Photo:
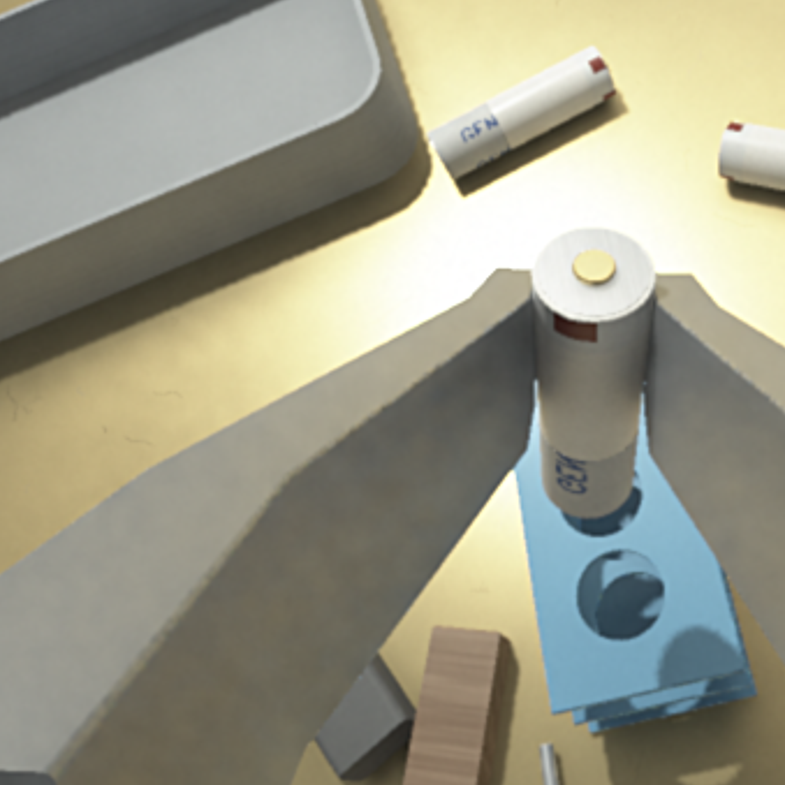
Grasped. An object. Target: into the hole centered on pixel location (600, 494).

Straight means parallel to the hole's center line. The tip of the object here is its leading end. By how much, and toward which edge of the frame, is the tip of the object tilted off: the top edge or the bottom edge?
9° toward the bottom edge
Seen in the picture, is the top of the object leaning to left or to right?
right
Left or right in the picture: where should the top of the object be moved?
Left
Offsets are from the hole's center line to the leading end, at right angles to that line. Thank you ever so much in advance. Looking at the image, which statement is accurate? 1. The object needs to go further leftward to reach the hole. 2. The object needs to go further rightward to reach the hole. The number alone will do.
1
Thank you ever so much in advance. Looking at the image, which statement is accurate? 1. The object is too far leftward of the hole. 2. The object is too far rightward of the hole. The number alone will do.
2
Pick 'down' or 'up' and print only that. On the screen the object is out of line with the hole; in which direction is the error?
down
